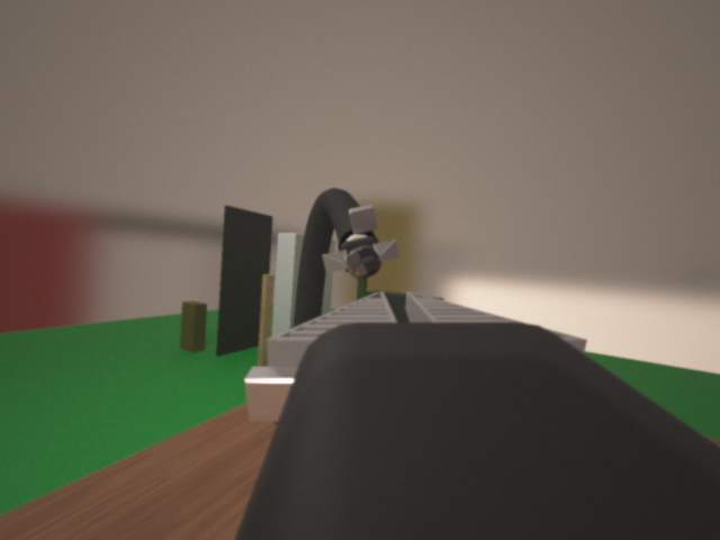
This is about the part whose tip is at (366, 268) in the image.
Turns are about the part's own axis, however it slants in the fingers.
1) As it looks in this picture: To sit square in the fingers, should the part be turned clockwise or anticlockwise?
clockwise
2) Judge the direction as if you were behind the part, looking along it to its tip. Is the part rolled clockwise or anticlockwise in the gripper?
clockwise
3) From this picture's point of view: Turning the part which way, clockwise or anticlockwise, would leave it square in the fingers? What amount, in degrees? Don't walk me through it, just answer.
14° clockwise
